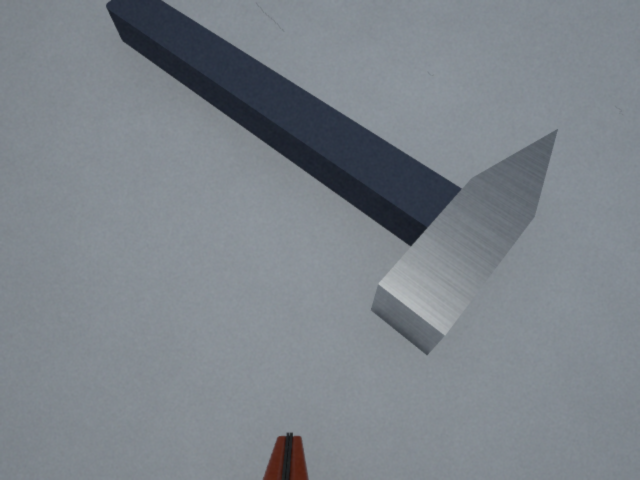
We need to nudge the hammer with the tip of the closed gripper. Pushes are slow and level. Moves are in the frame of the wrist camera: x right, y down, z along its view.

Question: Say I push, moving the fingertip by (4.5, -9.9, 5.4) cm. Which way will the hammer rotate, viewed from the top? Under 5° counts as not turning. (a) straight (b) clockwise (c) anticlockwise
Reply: b

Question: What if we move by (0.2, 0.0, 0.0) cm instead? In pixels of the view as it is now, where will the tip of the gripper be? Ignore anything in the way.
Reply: (295, 449)

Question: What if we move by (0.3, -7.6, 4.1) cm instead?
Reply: (304, 197)

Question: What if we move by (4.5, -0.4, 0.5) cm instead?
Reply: (443, 427)

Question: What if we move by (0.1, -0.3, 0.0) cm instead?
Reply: (295, 437)
